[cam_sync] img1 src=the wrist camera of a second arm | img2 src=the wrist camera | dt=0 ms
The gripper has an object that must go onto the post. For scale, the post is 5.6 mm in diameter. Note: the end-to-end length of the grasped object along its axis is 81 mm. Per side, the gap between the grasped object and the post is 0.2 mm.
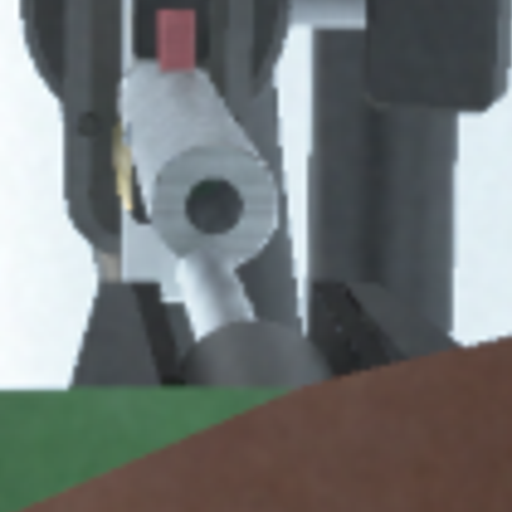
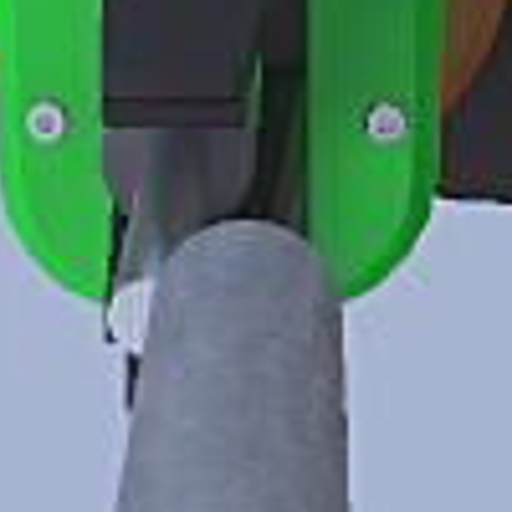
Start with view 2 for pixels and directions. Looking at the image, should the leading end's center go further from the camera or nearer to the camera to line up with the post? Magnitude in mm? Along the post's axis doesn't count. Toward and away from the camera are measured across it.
Further, 1.6 mm
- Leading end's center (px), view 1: (214, 206)
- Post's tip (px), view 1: (205, 274)
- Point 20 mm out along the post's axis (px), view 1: (189, 232)
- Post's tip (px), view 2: (148, 318)
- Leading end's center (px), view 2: (246, 311)
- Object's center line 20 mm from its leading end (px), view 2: (239, 413)
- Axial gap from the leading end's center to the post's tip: 0.7 mm
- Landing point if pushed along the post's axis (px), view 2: (246, 308)
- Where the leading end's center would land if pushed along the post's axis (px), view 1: (214, 208)
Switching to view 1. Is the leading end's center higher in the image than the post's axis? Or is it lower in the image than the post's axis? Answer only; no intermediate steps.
Higher
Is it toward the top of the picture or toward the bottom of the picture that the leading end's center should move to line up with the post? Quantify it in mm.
Down, 6.8 mm
